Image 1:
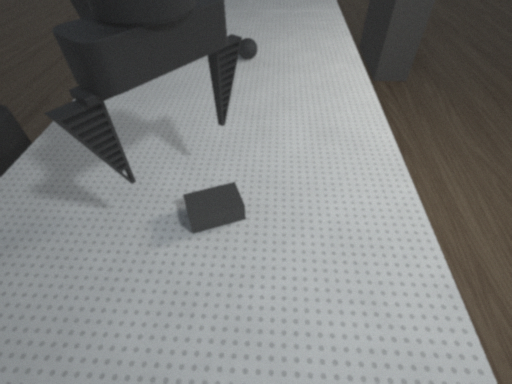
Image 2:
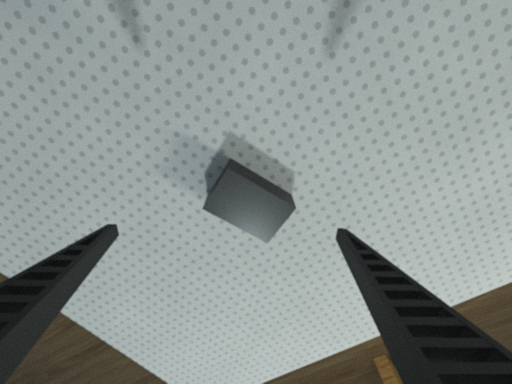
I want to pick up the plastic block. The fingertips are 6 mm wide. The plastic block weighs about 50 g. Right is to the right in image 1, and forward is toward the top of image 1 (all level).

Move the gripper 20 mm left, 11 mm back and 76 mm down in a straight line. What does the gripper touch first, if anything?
Nothing
